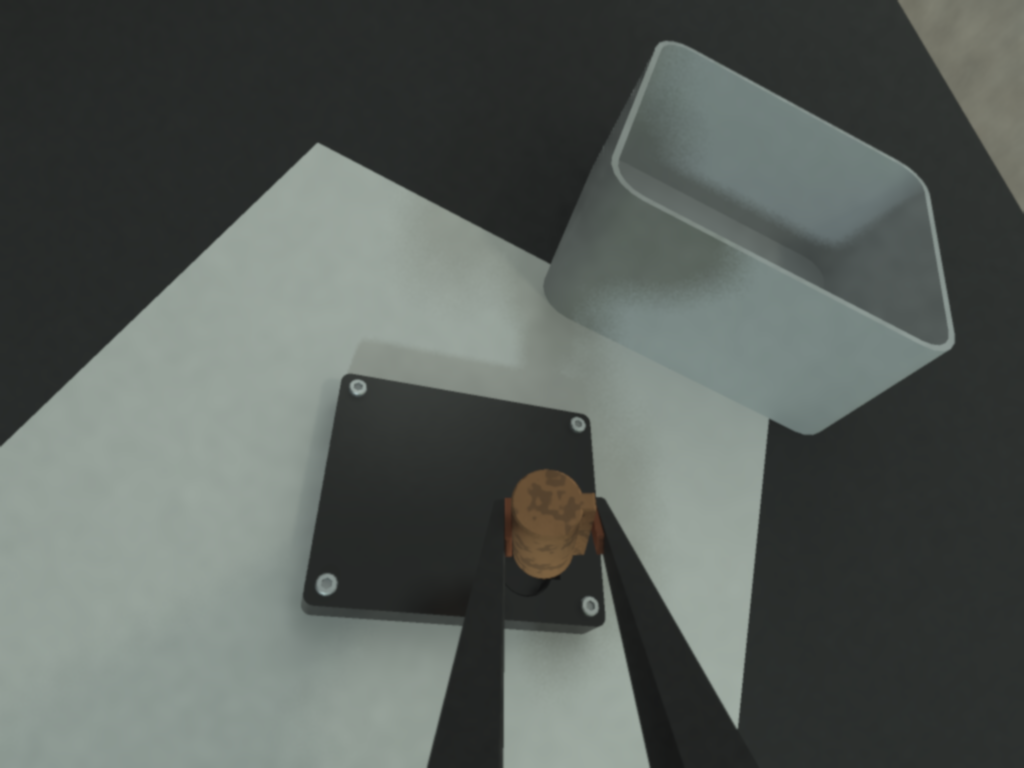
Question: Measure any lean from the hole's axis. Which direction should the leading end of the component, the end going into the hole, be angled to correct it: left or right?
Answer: left
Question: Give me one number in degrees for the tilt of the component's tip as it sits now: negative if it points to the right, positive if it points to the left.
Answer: -19°
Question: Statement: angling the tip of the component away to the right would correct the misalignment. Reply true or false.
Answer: false
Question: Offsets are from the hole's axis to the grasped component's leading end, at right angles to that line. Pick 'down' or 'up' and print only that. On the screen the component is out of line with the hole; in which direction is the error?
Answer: down
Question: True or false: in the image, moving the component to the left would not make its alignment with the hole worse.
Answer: False
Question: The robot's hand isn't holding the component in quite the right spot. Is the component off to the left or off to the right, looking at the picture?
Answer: It's off to the left.
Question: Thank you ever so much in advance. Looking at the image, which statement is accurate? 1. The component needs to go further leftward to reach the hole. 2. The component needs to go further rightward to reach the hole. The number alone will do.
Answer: 2
